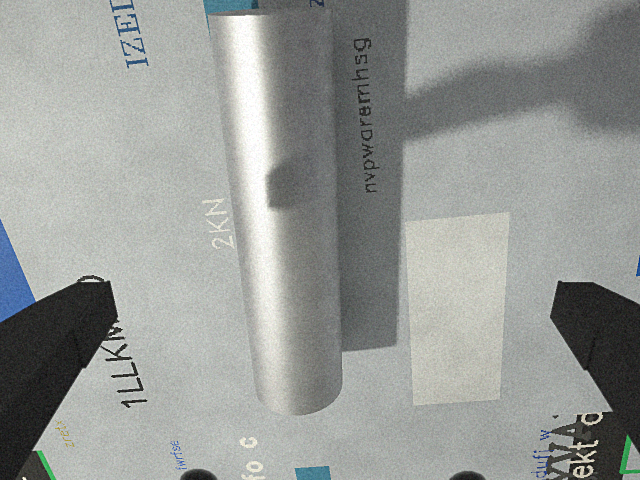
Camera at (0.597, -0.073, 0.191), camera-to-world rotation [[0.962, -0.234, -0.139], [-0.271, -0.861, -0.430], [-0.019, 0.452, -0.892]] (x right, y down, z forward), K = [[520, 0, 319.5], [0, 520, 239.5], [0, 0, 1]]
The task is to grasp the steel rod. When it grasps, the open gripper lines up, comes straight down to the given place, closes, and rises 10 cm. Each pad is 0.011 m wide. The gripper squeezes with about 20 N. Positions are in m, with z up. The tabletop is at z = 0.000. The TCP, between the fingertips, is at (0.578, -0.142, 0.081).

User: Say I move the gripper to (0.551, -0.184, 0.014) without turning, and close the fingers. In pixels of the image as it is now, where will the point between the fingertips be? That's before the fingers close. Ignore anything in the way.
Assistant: (292, 306)

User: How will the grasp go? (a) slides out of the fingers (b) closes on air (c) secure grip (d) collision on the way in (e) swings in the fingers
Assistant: e
